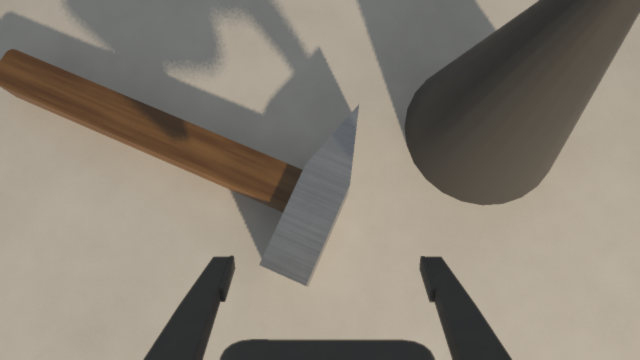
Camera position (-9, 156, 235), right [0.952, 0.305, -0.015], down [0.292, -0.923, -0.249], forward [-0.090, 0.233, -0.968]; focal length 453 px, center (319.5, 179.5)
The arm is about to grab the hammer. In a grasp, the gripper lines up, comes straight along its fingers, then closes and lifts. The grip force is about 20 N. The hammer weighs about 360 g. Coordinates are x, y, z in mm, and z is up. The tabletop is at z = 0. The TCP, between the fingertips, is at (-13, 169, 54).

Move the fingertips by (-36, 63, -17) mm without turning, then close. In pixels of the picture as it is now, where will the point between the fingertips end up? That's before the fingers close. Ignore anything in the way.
(294, 112)

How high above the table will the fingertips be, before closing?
36 mm

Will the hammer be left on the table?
Yes.
